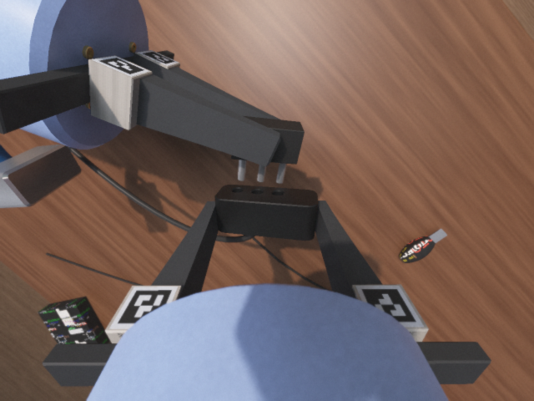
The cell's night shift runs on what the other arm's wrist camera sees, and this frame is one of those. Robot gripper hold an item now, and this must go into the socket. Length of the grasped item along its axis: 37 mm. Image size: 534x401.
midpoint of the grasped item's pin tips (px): (260, 179)
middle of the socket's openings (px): (257, 191)
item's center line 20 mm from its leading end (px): (264, 151)
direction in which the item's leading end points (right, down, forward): [-0.13, 0.76, 0.64]
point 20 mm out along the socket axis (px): (256, 157)
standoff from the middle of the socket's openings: 2.2 mm
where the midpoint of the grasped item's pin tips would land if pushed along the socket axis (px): (260, 183)
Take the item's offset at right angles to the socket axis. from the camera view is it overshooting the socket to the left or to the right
to the right
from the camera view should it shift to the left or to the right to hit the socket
to the left
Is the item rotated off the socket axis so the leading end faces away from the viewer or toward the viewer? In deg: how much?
13.5° away
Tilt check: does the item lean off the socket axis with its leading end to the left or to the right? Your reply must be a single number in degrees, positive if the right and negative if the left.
-6.6
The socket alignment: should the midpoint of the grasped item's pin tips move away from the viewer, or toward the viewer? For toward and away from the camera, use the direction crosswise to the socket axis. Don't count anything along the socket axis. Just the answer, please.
toward
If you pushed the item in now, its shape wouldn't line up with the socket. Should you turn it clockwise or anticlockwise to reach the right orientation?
Turn it clockwise.
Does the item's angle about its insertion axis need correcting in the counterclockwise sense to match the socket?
No.
